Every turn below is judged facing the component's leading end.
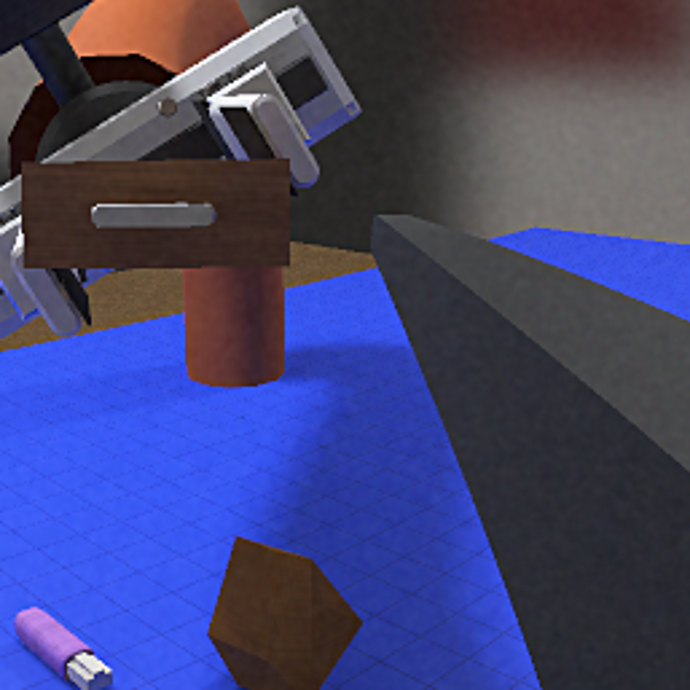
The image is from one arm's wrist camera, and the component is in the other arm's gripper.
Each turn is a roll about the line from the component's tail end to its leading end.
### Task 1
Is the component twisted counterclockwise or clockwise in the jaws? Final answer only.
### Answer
clockwise

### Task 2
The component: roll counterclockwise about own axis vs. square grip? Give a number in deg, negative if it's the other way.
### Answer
-31
